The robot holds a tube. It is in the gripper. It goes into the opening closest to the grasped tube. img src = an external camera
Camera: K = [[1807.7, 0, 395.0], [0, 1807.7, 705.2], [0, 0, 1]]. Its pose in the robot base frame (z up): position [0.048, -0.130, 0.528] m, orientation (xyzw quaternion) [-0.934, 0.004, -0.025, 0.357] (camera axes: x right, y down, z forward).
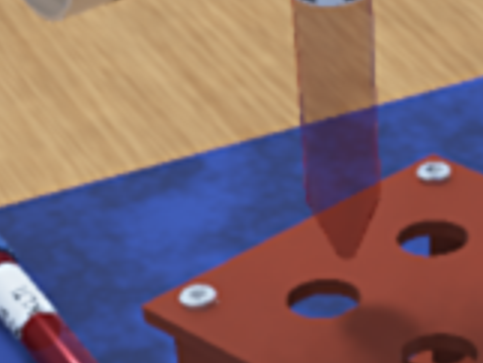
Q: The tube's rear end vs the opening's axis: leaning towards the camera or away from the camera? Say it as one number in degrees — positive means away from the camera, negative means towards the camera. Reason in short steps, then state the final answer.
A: Leading end at [346, 254]
30 mm back along its center line: [333, 36]
If it were straight, that would be at [331, 28]
The difference has a component of 7.4 px towards the camera
At about 3.48 px/mm, that's 7.4 / 3.48 = 2.1 mm
Its rear end leans asin(2.1 / 30) = 4° that way, so its leading end points away from the camera
=> -4
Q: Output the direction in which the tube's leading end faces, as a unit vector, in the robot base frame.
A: [0.07, -0.01, -1.00]
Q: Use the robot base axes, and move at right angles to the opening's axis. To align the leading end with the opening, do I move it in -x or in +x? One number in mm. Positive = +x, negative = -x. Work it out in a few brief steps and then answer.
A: Move right ≈ -3.4 mm, along [1.00, 0.04, 0.08]
Move away from the camera ≈ 0.9 mm, along [-0.03, 1.00, -0.09]
x: -3.4 × 1.0 + 0.9 × -0.03 = -3.4 mm
=> -3.4
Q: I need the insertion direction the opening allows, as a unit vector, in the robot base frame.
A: [0.08, -0.09, -0.99]
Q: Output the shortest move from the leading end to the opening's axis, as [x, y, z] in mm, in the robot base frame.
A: [-3.4, 0.8, -0.4]
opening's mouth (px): [323, 298]
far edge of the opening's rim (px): [322, 278]
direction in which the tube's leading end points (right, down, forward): [0.03, 0.68, 0.74]
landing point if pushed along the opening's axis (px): [349, 300]
